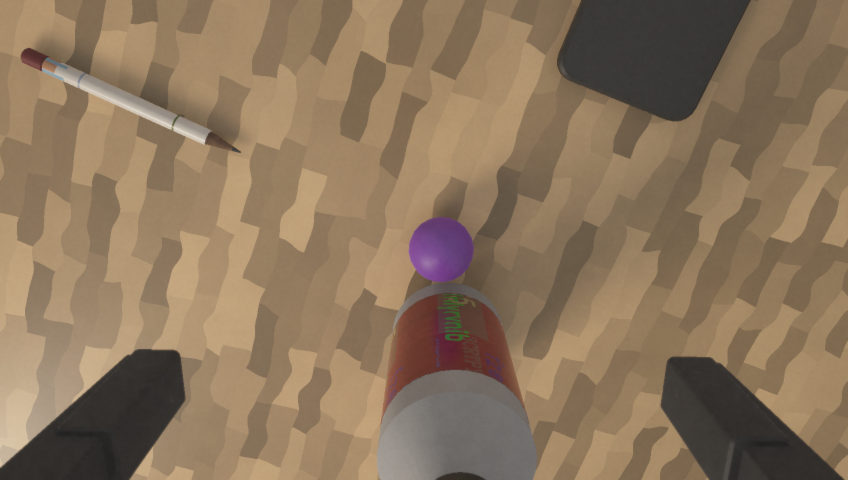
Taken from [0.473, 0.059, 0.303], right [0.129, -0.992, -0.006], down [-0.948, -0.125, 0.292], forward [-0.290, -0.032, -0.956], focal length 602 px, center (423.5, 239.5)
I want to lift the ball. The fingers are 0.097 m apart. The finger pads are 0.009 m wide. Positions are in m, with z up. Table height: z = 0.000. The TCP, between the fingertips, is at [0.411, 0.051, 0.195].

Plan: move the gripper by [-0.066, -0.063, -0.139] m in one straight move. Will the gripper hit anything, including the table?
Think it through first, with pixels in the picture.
Path of the gripper's tip: [423, 379] to [542, 367]
Height above the table: 0.195 m to 0.056 m
After 0.127 m, a finger hits the bottle at [405, 380].
Answer: Yes.
